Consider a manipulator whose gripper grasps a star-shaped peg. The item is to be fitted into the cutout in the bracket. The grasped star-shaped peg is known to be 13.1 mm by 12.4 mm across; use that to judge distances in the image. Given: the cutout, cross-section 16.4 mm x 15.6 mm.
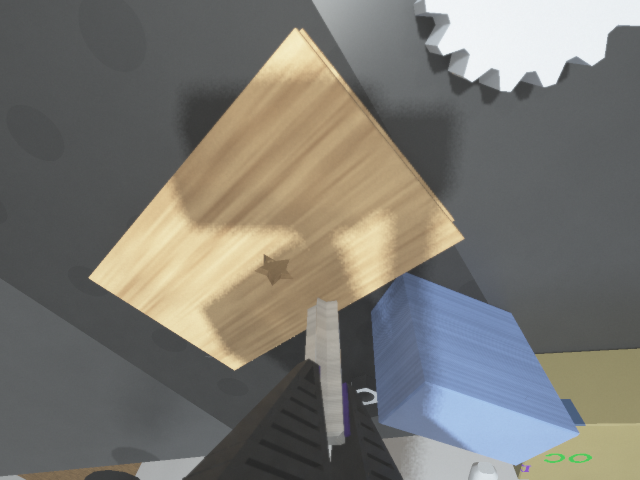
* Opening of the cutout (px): (274, 270)
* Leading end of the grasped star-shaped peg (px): (324, 306)
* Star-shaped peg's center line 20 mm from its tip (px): (324, 348)
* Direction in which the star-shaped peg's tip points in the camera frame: [0.02, -0.59, 0.81]
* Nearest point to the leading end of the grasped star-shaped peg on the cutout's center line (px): (273, 274)
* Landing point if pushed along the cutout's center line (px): (324, 302)

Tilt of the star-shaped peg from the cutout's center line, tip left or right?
Left

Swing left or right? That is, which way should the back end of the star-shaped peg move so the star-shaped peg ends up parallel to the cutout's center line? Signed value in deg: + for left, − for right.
5

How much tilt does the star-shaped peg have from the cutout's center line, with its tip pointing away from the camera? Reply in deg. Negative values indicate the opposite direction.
-2

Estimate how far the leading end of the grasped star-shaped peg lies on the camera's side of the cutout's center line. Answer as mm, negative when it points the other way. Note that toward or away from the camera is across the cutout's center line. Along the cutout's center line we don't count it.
-12.0

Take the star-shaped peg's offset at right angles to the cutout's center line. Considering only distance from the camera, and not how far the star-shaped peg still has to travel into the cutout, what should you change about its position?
Move it closer to the camera

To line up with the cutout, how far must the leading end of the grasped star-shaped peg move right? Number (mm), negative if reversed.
-22.6

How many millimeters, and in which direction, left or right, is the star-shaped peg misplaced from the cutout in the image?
22.6 mm, right
